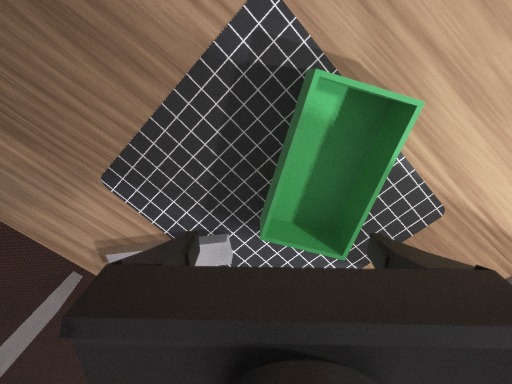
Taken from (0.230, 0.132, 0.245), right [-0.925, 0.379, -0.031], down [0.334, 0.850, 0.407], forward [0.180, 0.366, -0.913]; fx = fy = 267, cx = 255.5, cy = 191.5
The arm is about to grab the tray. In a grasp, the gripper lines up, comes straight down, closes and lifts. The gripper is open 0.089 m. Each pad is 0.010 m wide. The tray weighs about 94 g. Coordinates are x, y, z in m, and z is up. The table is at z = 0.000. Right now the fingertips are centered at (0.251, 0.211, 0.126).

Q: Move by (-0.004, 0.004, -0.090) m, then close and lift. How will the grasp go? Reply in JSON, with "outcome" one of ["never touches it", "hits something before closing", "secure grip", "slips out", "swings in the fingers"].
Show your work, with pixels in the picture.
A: Open fingertips: (230, 182) and (336, 182)
Their height above the table: 0.036 m
Way in: clear.
The fingers overlap it by 0.005 m from their tips.
Width at the pads: 0.006 m
Once gripped, the pads press on it head-on.
Weight: about 94 g
Center of mass: (325, 168), 0.042 m horizontally from the middle of where it's gripped
The pads can hold that.
Answer: {"outcome": "secure grip"}

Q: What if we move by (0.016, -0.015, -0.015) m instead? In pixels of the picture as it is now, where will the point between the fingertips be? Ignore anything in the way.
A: (245, 215)

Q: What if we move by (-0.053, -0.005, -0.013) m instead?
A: (371, 190)

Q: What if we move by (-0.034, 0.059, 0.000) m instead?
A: (371, 304)

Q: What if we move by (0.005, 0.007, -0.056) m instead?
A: (275, 208)

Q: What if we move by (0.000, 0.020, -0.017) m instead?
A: (292, 252)

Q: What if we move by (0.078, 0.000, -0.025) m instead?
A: (170, 255)

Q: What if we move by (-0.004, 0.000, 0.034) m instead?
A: (296, 287)

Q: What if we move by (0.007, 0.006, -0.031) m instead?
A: (273, 225)
